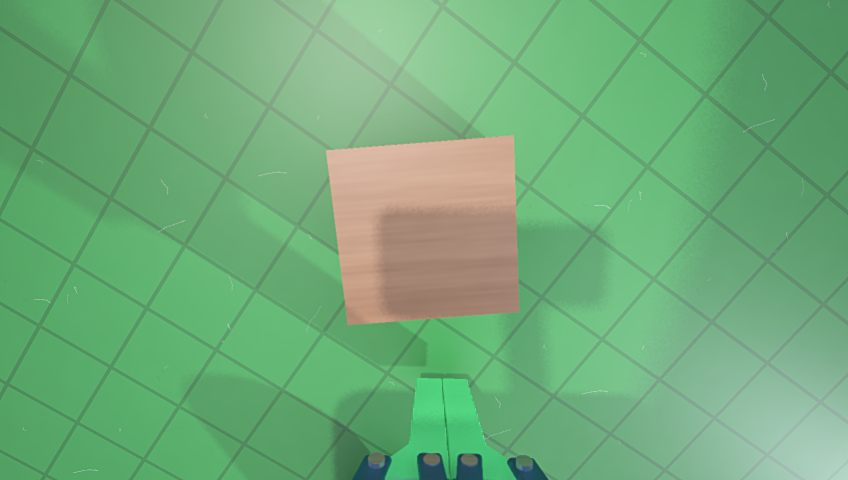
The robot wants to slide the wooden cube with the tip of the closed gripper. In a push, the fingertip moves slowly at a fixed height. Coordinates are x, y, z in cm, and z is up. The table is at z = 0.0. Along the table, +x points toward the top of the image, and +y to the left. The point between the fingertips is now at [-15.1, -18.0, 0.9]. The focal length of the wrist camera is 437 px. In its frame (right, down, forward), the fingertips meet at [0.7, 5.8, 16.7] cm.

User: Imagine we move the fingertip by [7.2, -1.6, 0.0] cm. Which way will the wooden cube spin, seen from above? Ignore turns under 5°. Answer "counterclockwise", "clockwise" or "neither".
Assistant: counterclockwise

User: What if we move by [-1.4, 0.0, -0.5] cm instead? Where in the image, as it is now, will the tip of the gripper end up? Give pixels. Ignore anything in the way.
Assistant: [440, 416]

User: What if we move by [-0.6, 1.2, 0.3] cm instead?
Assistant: [410, 409]
